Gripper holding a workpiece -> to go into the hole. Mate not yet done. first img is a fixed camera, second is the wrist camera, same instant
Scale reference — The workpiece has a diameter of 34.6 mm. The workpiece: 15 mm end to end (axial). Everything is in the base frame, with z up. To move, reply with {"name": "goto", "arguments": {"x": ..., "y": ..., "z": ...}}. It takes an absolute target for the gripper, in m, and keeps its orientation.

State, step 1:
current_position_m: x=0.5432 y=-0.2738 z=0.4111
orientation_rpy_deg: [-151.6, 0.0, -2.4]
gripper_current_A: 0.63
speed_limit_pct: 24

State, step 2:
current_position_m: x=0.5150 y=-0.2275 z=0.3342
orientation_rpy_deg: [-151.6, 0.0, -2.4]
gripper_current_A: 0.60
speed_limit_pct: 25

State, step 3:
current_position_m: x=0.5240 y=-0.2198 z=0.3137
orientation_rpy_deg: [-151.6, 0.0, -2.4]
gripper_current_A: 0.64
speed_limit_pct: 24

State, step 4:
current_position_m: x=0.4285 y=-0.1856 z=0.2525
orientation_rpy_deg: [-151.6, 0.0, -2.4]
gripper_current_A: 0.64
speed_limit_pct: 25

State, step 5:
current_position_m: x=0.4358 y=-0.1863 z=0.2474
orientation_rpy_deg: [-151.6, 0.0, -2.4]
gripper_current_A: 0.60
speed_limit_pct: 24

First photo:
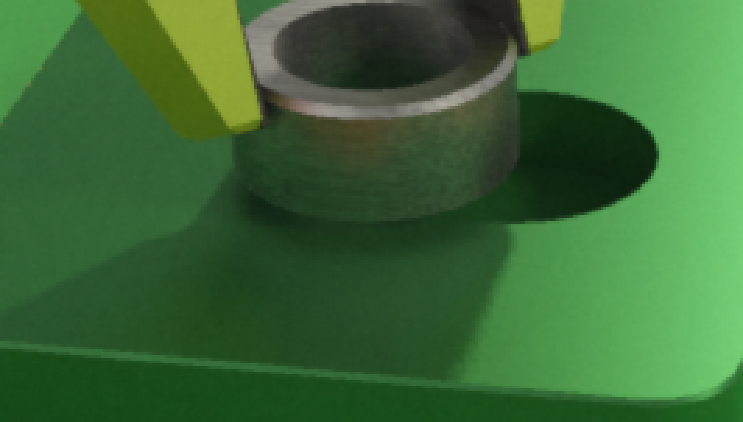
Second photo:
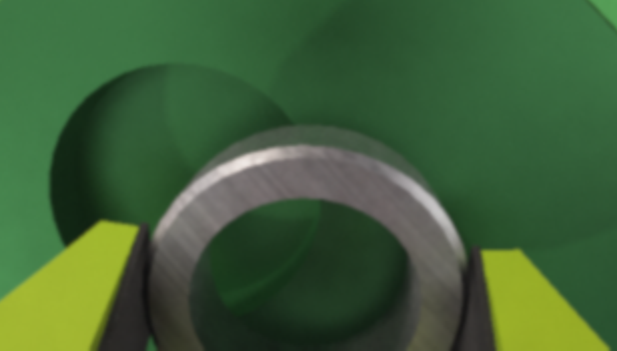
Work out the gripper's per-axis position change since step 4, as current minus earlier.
x=0.0073 y=-0.0007 z=-0.0051
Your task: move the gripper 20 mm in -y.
{"name": "goto", "arguments": {"x": 0.4358, "y": -0.2063, "z": 0.2474}}
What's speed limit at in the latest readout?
24%
